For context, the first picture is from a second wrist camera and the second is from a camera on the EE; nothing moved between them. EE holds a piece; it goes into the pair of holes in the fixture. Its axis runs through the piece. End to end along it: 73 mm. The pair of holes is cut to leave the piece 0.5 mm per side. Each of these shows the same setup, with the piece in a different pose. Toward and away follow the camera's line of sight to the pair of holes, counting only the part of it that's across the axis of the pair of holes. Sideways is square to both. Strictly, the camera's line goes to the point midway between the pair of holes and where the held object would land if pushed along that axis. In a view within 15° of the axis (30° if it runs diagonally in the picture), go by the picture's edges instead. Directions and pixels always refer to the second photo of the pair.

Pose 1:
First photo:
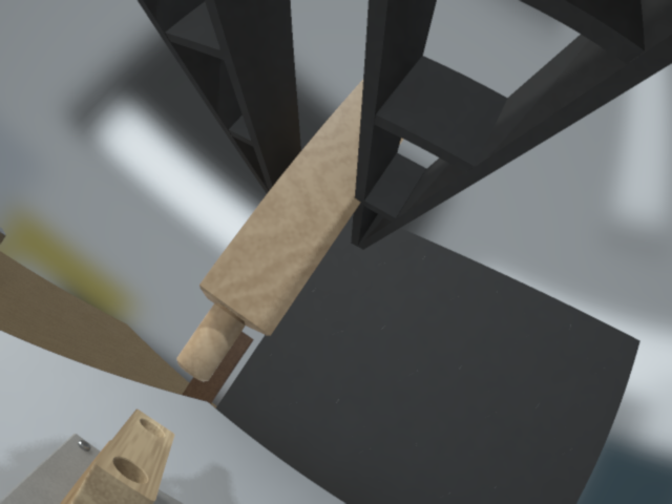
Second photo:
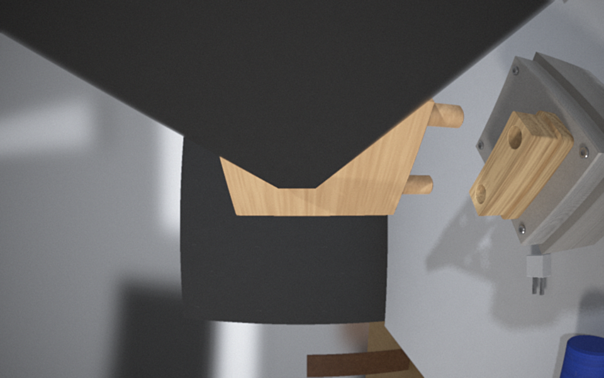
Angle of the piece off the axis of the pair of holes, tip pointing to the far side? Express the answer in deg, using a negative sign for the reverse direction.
0
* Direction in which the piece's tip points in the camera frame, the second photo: [1.00, 0.00, 0.00]

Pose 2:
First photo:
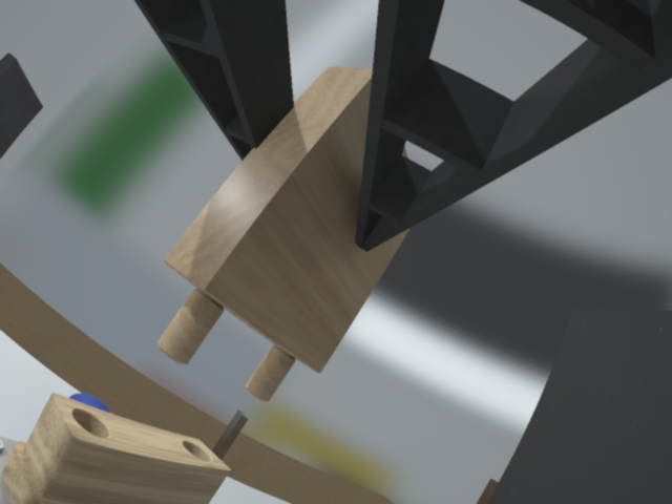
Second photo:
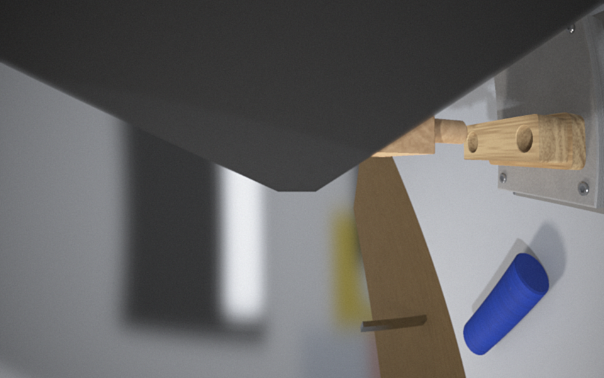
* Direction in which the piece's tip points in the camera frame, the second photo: [1.00, 0.00, 0.00]

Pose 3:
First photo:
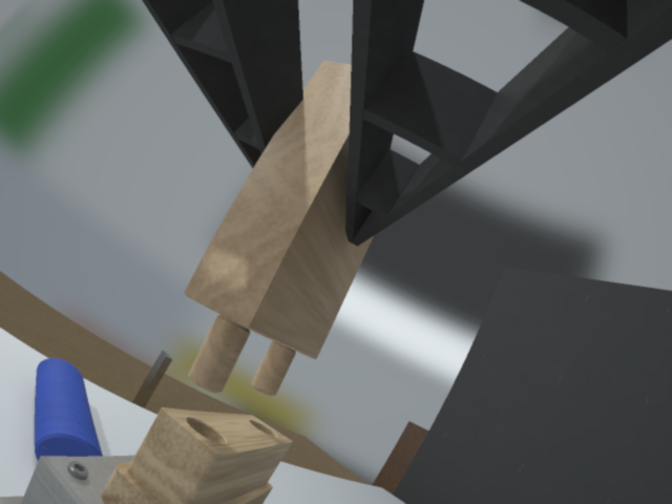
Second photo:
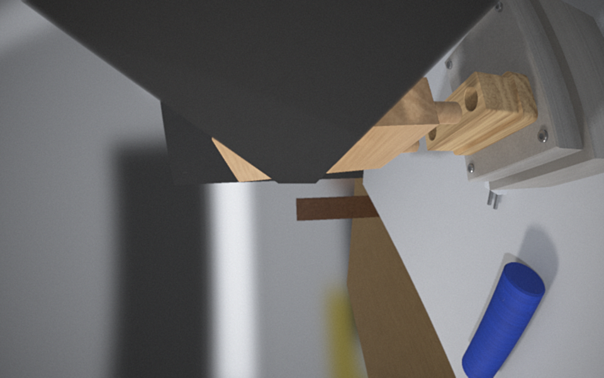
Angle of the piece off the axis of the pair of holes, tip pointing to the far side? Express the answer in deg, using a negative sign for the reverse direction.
4
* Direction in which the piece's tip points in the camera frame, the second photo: [0.99, -0.10, 0.10]

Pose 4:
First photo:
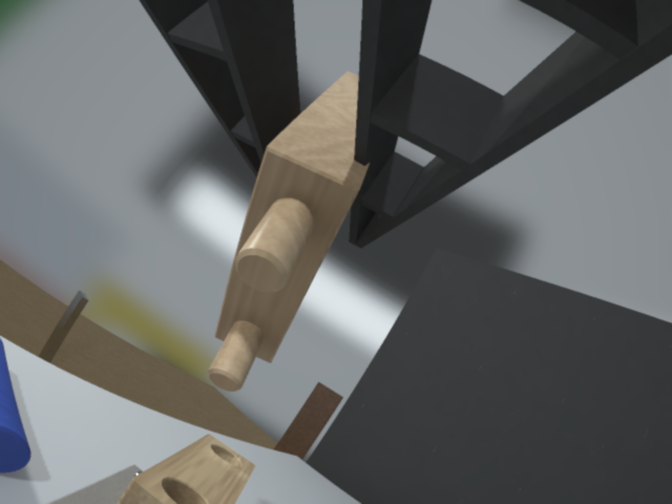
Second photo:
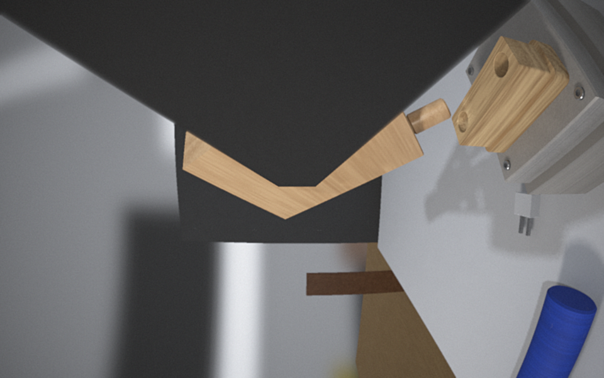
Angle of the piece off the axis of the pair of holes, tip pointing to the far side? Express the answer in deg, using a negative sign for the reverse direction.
-15
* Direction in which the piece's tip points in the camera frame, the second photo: [0.82, -0.40, -0.40]

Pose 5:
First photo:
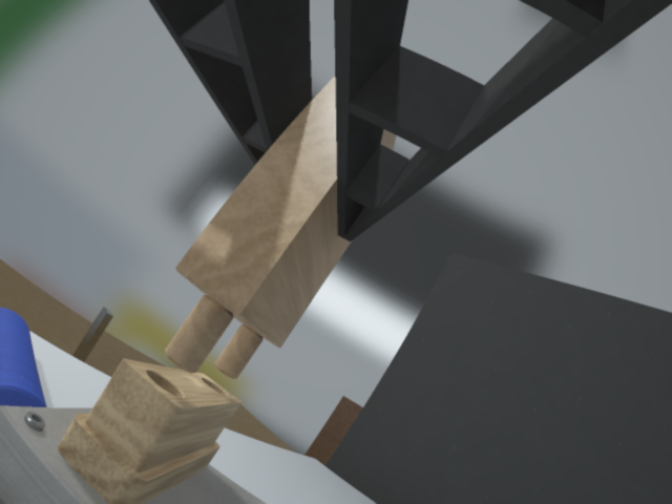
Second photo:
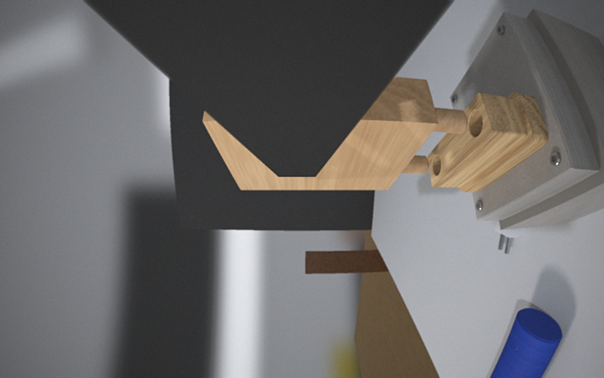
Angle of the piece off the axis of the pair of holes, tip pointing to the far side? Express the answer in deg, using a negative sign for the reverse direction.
0
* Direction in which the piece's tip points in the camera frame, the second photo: [1.00, 0.00, 0.00]
